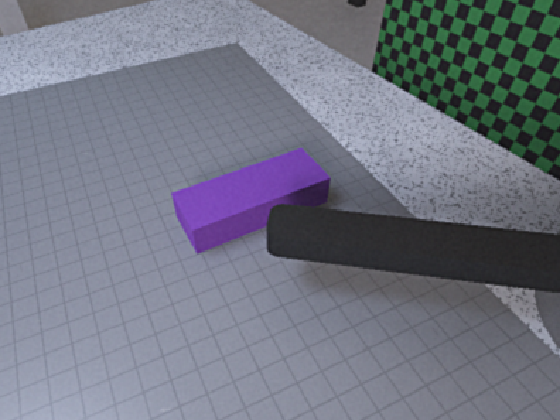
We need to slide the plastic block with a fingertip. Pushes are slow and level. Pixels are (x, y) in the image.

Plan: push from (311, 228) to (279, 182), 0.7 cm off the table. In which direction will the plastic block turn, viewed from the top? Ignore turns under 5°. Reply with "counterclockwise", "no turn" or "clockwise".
counterclockwise

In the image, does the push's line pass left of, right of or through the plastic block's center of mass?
Right of it

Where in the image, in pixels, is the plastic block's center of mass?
(252, 197)
